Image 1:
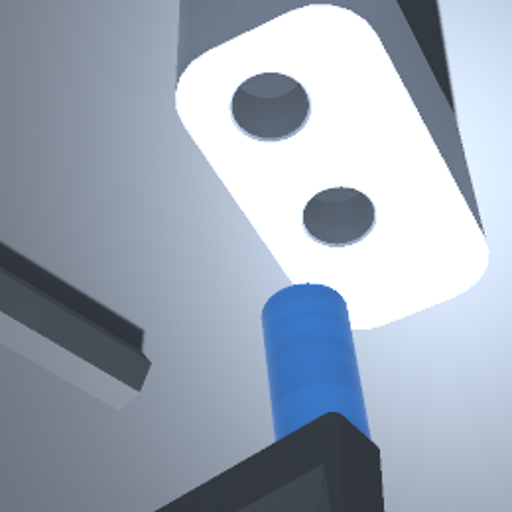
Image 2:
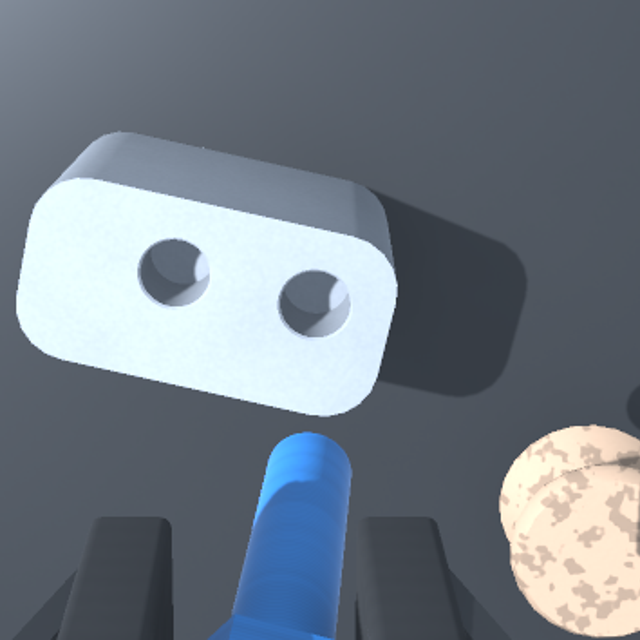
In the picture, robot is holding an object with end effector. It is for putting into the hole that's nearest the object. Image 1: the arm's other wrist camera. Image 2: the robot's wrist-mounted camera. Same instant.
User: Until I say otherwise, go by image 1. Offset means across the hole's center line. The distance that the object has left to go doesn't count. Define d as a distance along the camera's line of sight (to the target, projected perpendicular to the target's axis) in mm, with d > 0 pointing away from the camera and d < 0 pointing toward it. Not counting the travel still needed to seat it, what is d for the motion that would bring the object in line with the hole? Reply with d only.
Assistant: 1.8

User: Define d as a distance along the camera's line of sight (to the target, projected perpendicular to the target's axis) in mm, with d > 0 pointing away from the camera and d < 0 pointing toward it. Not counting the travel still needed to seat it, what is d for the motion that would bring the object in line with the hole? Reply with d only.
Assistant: 1.8

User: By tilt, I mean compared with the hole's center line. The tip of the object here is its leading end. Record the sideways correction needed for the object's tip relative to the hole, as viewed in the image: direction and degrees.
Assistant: Right, 3°

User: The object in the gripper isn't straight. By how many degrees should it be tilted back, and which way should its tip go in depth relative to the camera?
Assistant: 2°, tip away from the camera

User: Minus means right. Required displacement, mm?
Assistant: 2.3 mm

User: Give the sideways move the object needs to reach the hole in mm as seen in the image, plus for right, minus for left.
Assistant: -2.3 mm
